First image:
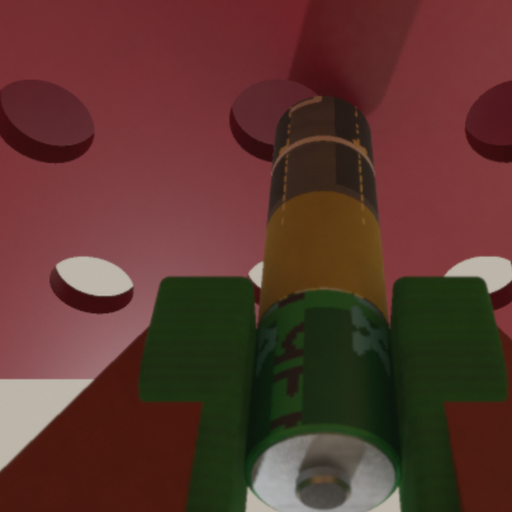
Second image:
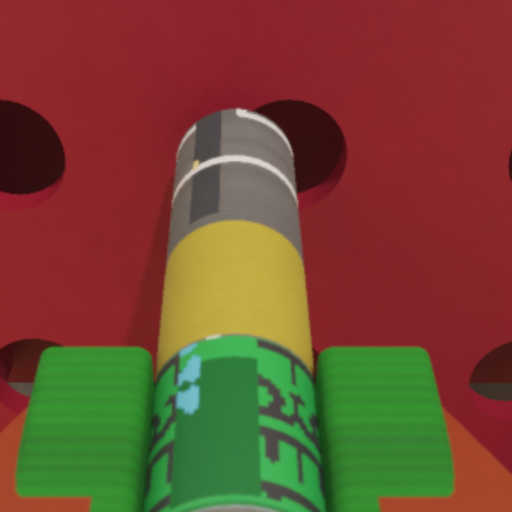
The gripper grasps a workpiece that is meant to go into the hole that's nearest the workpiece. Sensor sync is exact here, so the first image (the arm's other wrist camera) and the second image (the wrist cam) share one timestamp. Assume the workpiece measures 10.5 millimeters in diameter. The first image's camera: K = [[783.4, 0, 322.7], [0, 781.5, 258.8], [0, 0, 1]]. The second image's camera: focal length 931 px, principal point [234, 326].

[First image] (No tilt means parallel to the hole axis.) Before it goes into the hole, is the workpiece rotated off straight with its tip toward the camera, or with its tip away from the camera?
It's rotated with its tip away from the camera.
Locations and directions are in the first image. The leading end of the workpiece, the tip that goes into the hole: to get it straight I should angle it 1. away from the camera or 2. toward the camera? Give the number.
2
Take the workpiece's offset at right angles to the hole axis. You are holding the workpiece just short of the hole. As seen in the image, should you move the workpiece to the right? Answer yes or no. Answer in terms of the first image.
No
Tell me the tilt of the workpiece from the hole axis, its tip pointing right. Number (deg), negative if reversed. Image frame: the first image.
0
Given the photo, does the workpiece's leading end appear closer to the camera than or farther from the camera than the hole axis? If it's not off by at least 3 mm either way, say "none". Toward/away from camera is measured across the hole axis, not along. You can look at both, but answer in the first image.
none
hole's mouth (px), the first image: [279, 123]
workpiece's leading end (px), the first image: [323, 137]
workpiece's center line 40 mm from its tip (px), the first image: [323, 430]
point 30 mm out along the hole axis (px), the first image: [265, 328]
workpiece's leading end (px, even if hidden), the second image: [234, 160]
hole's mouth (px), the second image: [287, 157]
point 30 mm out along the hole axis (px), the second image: [307, 345]
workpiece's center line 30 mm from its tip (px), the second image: [234, 387]
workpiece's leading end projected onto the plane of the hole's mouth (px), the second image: [234, 151]
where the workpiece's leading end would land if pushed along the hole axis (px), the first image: [323, 127]
